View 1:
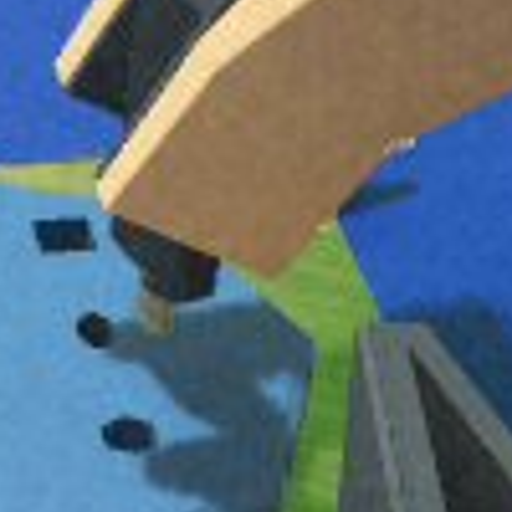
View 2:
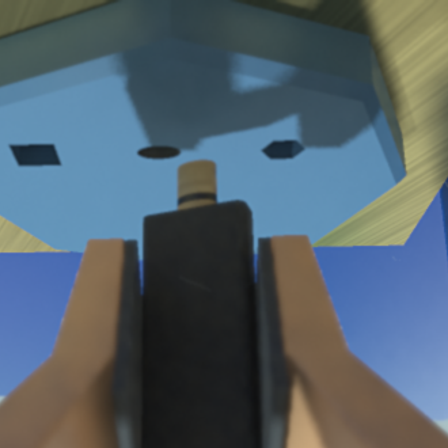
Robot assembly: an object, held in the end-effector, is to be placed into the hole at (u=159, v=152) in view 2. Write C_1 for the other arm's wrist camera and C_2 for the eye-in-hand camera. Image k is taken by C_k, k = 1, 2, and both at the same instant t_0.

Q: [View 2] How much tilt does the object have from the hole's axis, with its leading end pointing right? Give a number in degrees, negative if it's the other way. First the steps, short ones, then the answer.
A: Leading end at (196, 166)
30 mm back along its center line: (200, 400)
If it were straight, that would be at (200, 401)
The difference has a component of 0.4 px left
At about 8.78 px/mm, that's 0.4 / 8.78 = 0.0 mm
Its tail end leans asin(0.0 / 30) = 0° that way
=> 0
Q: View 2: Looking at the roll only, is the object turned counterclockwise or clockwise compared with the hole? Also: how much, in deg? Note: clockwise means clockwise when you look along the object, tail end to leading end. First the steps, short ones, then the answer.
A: Across its leading end, its midline runs from (177, 169) to (215, 162)
Matched to the hole, that would run from (176, 166) to (216, 165)
So it's rolled about 19° counterclockwise
=> counterclockwise, 19°
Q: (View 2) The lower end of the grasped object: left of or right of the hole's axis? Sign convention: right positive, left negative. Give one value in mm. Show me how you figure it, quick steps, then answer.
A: Leading end at (196, 166), hole at (159, 152)
Gap along the axis ≈ 4.5 mm
Pushed straight in, it lands at (195, 134)
Its miss has a component of 37.1 px right
Scale that way ≈ 7.68 px/mm
Offset = 37.1 / 7.68 = 4.8 mm
=> 4.8
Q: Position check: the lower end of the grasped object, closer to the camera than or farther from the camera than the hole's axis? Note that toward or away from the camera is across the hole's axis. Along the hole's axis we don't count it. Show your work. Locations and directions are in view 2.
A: View 2: leading end at (196, 166), hole at (159, 152)
View 1: leading end at (153, 321), hole at (95, 330)
Let g be the gap along the axis, d the offset away from view 2's camera, and s the offset to the right in view 2
s ≈ 4.8 mm
In view 2 it looks 1.6 mm out along the axis: 0.88 g + 0.48 d - 0.01 s = 1.6
In view 1 it looks 5.5 mm across the axis (right is positive): -0.98 d + 0.22 s = 5.5
Solving: g = 4.3 mm, d = -4.5 mm
=> closer
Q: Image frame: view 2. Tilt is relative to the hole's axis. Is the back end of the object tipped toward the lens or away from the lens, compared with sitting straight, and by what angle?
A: Toward the lens, 2°
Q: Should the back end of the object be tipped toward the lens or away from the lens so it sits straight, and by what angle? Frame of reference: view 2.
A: Away from the lens, 2°
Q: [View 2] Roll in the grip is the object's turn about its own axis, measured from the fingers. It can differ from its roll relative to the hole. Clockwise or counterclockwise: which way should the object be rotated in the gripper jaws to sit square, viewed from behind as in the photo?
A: Clockwise
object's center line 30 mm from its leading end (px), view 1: (190, 54)
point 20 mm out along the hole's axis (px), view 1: (109, 161)
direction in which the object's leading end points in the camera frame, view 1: [-0.07, 0.77, 0.63]
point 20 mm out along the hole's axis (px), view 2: (159, 295)
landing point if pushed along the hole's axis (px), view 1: (149, 358)
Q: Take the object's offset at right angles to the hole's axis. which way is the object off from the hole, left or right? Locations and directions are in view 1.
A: right
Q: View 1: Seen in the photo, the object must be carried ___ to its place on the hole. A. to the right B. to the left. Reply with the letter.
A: B
